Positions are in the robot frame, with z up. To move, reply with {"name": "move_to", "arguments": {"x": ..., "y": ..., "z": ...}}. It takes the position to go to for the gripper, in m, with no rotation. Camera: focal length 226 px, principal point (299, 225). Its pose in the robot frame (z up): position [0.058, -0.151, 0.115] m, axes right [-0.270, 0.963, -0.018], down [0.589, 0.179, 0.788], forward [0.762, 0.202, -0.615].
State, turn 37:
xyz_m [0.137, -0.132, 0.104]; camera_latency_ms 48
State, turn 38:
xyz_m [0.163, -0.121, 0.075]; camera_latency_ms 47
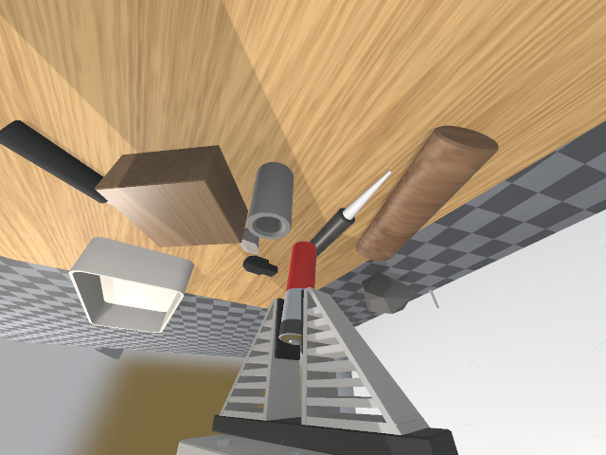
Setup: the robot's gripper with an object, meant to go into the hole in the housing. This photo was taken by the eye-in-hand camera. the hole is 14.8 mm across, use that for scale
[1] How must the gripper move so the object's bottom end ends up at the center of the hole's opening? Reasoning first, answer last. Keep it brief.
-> Now at [0.163, -0.121, 0.075]
Move by [-0.010, -0.023, -0.004]
x: 0.163 - 0.010 = 0.153
y: -0.121 - 0.023 = -0.144
z: 0.075 - 0.004 = 0.071
Answer: {"name": "move_to", "arguments": {"x": 0.153, "y": -0.144, "z": 0.071}}

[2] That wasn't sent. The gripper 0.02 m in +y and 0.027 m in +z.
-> {"name": "move_to", "arguments": {"x": 0.163, "y": -0.101, "z": 0.102}}

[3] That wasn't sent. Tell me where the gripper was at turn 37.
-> [0.137, -0.132, 0.104]
